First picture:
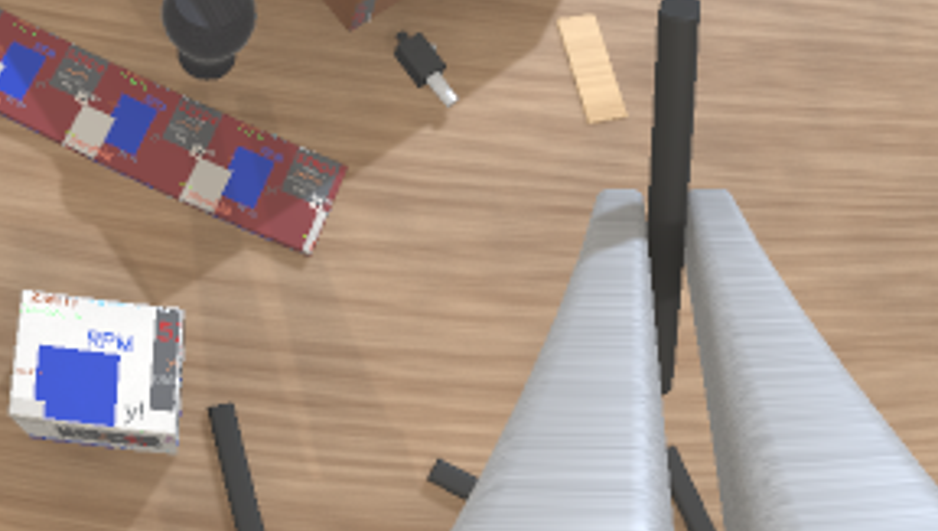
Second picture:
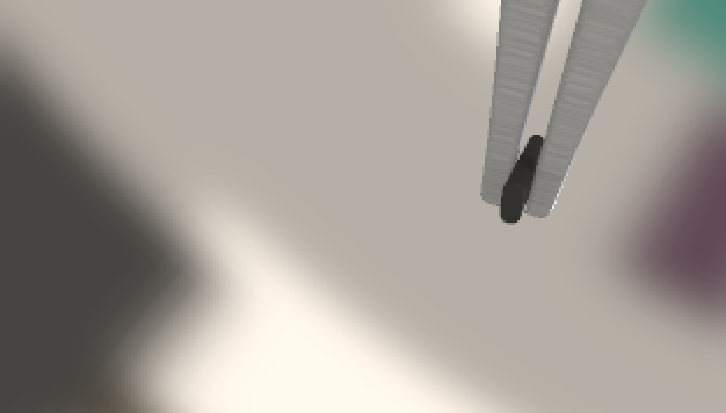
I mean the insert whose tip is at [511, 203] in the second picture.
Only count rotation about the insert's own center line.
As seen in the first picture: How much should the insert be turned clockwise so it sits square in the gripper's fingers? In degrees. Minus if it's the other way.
-7

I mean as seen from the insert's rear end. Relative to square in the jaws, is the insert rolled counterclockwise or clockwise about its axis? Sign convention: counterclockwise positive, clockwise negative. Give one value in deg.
-7

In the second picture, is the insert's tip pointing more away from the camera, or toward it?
Toward
